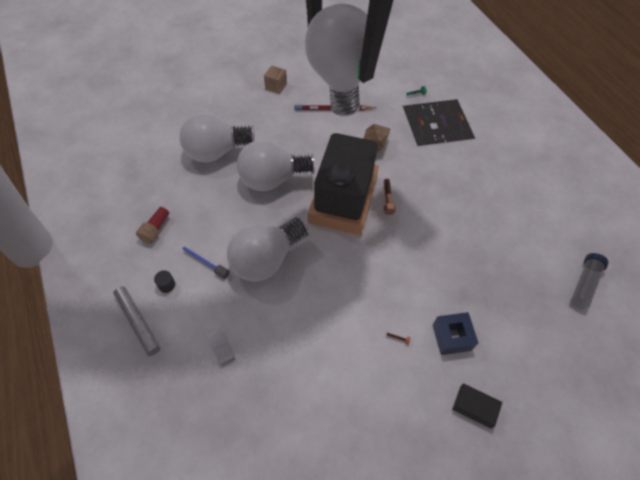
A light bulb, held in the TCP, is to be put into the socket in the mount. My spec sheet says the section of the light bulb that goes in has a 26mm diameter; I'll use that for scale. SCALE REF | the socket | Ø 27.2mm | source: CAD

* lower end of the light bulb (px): [345, 108]
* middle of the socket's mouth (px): [340, 174]
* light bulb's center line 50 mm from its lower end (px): [342, 55]
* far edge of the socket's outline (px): [341, 164]
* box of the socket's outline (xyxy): [327, 164, 353, 184]
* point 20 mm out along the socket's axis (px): [341, 161]
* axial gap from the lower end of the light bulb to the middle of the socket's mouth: 92 mm
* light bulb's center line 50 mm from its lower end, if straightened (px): [349, 61]
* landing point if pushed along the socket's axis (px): [340, 174]
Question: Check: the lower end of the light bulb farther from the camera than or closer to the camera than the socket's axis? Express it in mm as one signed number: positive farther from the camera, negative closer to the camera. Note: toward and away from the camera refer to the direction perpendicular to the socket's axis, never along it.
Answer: 0
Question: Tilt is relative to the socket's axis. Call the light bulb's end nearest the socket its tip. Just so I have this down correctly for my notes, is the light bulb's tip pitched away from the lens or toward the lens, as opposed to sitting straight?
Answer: Toward
